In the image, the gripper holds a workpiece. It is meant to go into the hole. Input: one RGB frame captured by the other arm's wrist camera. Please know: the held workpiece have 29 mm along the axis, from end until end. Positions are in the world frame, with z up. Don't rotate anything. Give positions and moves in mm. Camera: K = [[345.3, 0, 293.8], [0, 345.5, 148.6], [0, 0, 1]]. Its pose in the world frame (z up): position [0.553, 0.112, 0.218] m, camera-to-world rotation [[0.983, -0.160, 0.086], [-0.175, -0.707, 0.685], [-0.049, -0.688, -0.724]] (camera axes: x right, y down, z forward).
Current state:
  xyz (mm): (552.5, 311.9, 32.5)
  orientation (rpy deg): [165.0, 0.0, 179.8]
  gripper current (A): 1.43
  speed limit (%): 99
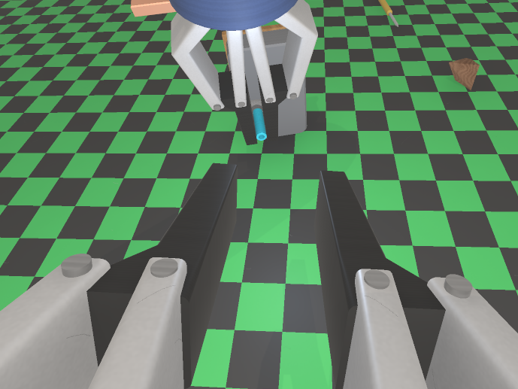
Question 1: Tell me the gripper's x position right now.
552.5
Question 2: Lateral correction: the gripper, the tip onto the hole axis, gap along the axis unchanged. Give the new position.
(552.2, 311.9, 32.7)
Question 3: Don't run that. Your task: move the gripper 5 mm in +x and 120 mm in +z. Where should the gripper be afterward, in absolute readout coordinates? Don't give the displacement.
(557.5, 311.9, 152.5)
